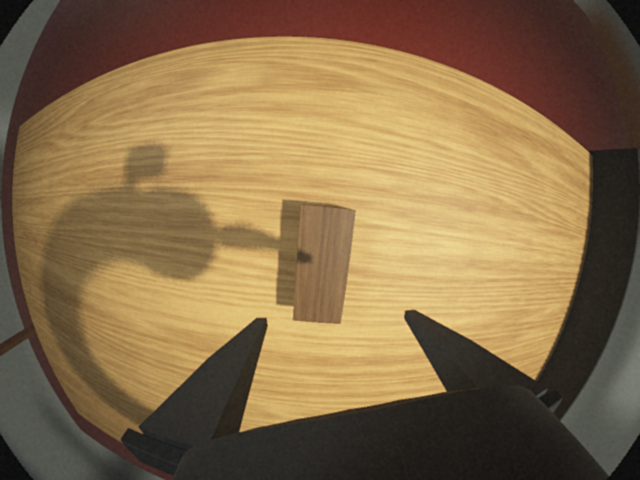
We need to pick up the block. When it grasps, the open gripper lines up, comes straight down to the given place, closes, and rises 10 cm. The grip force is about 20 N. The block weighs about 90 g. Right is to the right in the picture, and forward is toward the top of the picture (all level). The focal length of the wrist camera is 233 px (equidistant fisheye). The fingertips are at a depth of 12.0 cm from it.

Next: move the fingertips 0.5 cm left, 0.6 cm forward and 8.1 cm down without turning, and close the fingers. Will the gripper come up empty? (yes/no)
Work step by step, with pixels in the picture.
Open fingertips: [278, 267] and [366, 264]
Their height above the table: 3.3 cm
Way in: clear.
Between the pads: nothing. They close 0.3 cm short of it.
Answer: yes
